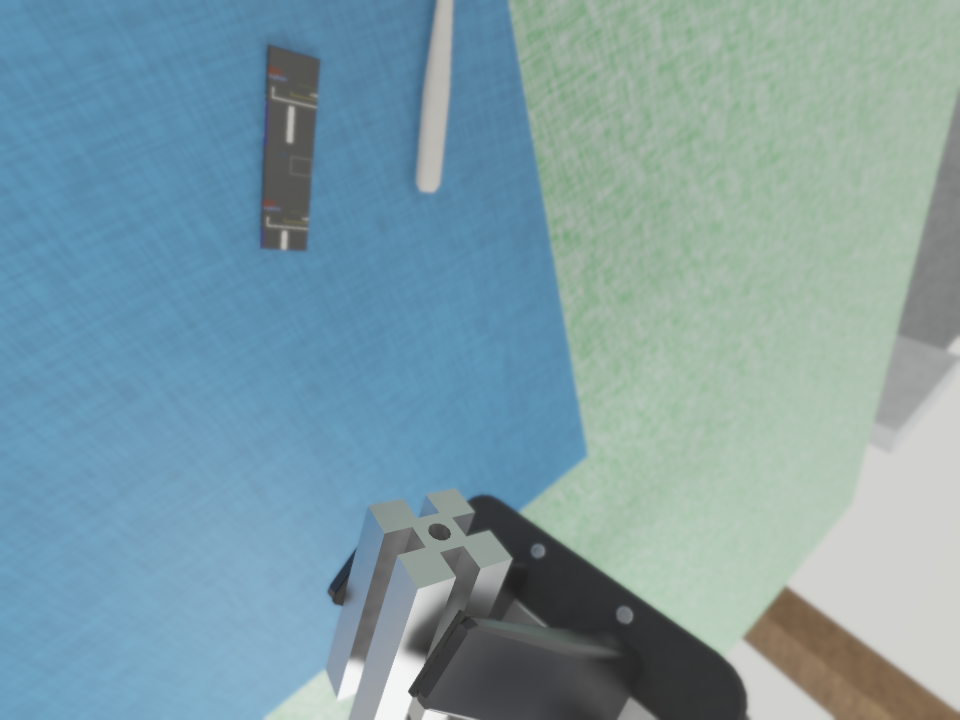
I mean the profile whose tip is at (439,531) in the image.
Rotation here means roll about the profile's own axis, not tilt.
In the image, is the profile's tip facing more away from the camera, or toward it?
Toward
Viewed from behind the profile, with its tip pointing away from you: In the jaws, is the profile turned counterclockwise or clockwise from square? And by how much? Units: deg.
Counterclockwise, 10°
